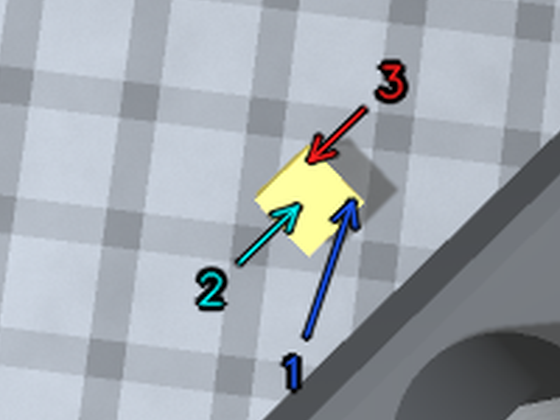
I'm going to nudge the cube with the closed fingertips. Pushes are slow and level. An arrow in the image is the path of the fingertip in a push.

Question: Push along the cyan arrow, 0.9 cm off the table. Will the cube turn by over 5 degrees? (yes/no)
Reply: no
